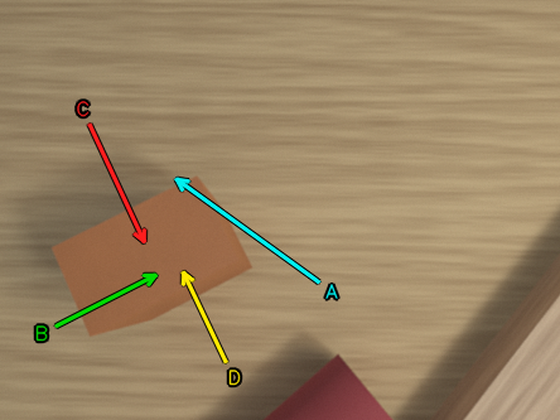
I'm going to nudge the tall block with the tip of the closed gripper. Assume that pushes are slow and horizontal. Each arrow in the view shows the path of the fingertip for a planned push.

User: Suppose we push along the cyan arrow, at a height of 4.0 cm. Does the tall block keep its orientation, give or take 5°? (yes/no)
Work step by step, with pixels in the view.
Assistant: The push goes from [318, 281] to [177, 179].
In the view, it goes mostly left.
The center of mass is at [170, 259]. Projected to the push's height, it's at [165, 258].
The push's line passes above the center of mass.
Pushing left, above the center of mass, turns it counterclockwise.
Answer: no
